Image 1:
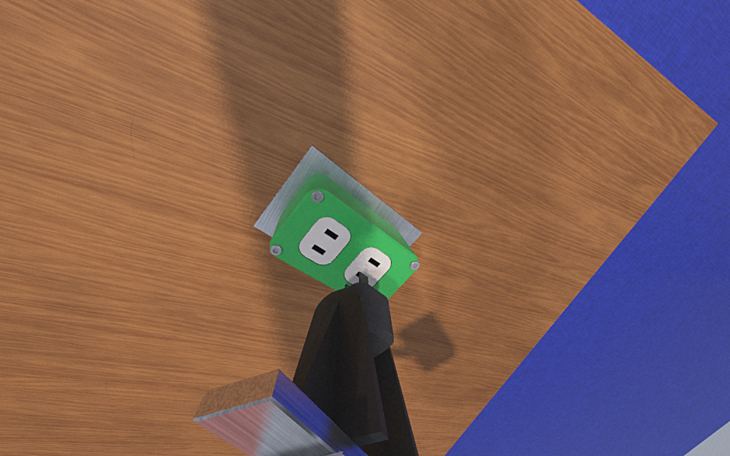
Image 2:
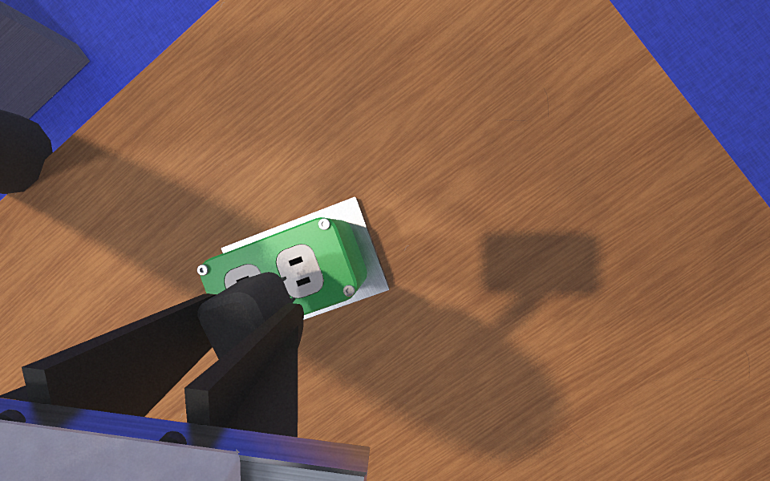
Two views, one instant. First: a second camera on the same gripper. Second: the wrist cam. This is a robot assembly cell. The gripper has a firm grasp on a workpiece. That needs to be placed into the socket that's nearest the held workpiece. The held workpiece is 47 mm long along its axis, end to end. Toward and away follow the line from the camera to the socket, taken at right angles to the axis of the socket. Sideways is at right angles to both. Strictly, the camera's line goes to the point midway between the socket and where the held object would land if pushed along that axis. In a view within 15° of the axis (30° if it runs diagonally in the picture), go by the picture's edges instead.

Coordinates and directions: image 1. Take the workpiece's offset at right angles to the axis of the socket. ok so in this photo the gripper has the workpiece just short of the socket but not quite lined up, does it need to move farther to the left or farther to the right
farther to the right
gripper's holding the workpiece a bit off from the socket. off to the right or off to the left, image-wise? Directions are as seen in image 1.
to the left
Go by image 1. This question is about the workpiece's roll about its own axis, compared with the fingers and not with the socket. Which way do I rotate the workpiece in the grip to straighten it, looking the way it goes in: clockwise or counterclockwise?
clockwise
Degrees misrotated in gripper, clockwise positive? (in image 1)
-24°
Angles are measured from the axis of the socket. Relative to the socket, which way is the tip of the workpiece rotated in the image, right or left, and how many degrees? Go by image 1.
Right, 9 degrees
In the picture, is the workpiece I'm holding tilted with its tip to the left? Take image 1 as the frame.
No
